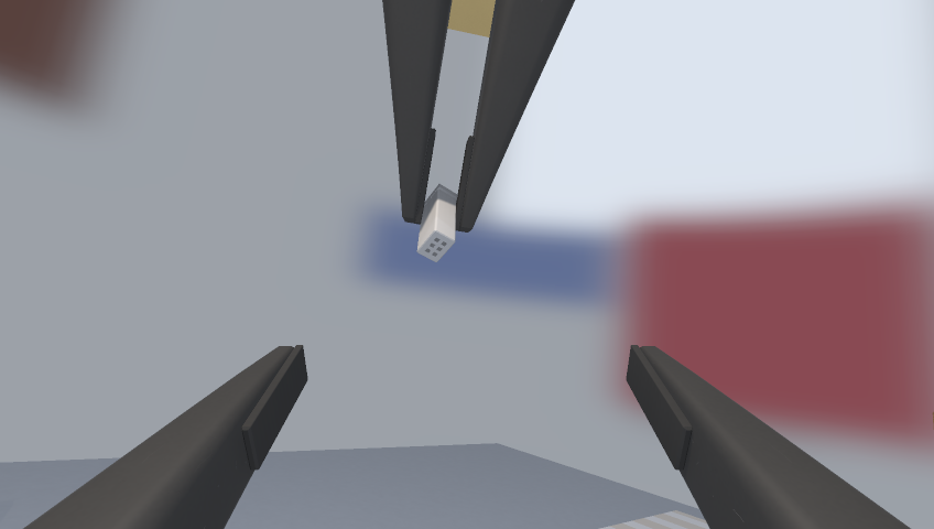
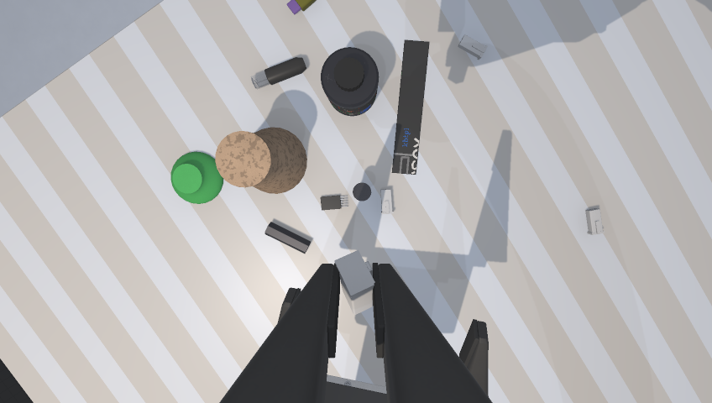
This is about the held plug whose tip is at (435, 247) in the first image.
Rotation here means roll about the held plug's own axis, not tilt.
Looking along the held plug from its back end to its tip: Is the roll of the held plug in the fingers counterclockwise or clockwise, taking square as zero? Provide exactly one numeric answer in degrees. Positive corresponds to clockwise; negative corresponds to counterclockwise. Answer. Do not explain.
-25
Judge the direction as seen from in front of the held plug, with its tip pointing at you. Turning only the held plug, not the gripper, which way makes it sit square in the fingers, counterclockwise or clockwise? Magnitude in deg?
counterclockwise, 25°
